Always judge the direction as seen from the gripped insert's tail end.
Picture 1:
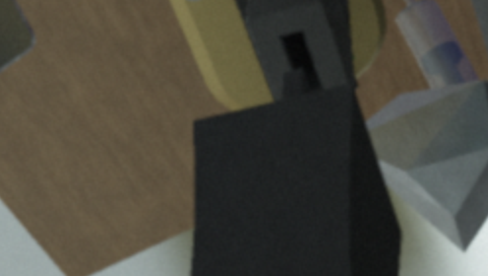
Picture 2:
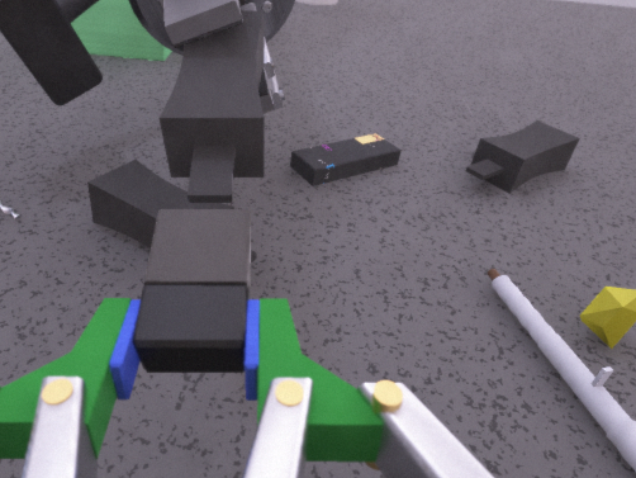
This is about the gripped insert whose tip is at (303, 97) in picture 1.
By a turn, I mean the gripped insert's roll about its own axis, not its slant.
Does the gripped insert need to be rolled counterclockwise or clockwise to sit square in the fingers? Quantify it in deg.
17 degrees clockwise
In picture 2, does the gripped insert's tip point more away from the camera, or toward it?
Toward
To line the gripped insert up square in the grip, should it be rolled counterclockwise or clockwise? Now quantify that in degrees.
17 degrees clockwise
